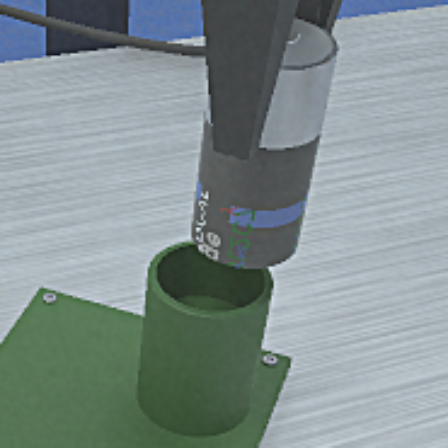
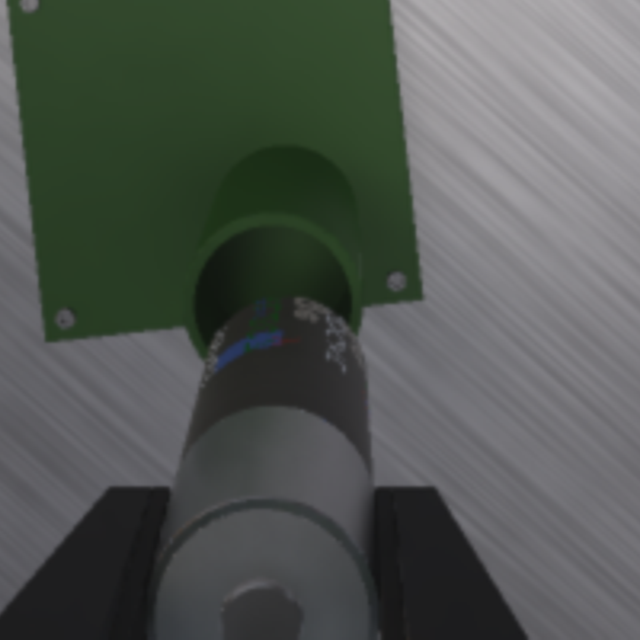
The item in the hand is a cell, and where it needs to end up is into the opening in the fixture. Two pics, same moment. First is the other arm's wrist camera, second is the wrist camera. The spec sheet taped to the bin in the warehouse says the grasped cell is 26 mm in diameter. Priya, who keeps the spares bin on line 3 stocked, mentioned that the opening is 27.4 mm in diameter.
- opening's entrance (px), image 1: (210, 276)
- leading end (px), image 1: (244, 237)
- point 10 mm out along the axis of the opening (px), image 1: (215, 243)
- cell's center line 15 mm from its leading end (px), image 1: (253, 183)
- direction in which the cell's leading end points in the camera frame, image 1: [-0.07, 0.71, 0.70]
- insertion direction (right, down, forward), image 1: [-0.07, 0.71, 0.70]
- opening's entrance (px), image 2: (272, 304)
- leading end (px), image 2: (285, 376)
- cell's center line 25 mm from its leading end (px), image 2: (276, 474)
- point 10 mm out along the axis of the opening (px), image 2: (268, 331)
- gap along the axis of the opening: 12.3 mm
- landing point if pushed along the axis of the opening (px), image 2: (289, 339)
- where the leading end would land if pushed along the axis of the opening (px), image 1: (237, 277)
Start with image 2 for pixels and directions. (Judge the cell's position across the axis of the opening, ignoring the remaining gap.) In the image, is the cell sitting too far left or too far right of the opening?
Right
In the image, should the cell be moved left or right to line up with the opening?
Left
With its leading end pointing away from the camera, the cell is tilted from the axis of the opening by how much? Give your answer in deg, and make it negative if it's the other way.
0
